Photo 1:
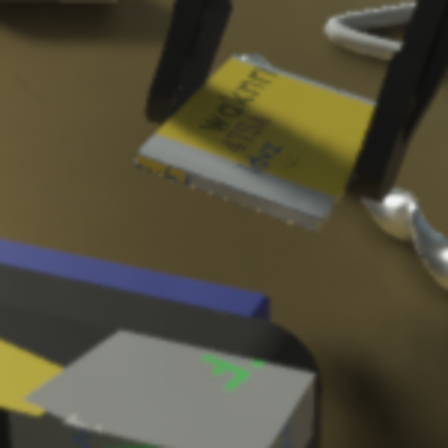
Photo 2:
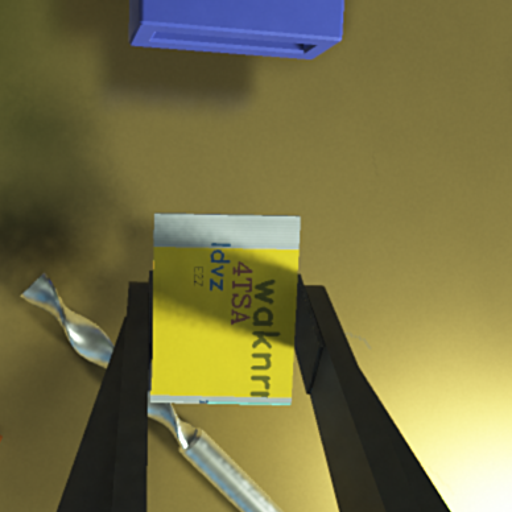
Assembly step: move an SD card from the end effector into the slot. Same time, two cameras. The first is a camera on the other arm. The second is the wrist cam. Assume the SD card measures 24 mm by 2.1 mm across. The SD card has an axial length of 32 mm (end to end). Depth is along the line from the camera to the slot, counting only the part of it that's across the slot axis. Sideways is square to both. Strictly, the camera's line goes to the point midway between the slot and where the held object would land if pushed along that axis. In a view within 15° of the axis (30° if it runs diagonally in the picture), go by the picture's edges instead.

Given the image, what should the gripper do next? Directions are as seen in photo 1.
Roll the SD card 10° clockwise, as seen from its rear end. Then guide it straight in.

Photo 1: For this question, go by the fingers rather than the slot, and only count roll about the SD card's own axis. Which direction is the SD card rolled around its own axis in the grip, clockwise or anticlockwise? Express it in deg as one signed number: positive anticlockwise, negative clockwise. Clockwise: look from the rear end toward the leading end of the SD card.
0
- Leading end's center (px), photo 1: (225, 192)
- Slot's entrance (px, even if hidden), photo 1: (128, 307)
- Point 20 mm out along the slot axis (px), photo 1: (201, 221)
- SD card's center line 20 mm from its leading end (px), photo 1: (283, 124)
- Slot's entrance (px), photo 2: (233, 43)
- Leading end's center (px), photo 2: (226, 214)
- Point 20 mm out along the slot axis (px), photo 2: (228, 170)
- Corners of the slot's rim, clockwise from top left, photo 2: (157, 32), (313, 45), (303, 53), (152, 41)
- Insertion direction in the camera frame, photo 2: [0.02, -0.99, -0.12]
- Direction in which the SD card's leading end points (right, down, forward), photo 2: [0.02, -0.99, -0.12]
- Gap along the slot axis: 27 mm
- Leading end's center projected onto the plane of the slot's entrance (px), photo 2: (232, 42)
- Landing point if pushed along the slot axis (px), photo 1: (129, 305)
